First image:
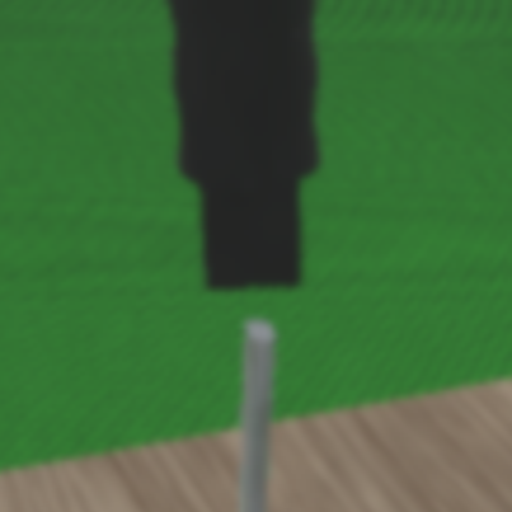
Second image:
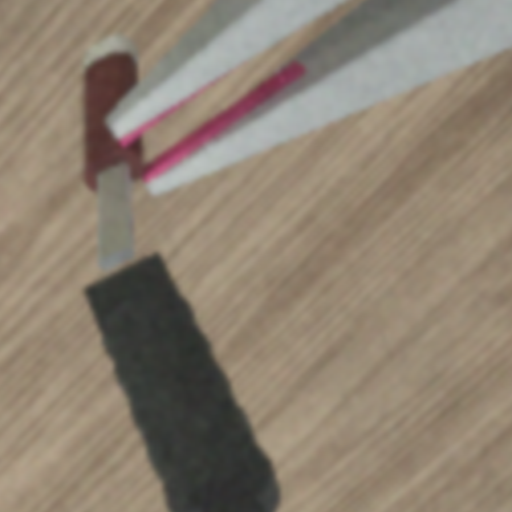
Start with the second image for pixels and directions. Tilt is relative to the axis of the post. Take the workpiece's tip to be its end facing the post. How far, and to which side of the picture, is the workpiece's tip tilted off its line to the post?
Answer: 13° to the left
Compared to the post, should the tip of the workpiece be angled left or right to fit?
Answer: Right.
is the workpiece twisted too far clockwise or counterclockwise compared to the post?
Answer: clockwise
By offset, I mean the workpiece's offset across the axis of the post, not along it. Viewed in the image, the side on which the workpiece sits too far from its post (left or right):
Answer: Right
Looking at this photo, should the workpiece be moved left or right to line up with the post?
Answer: It should be moved left.
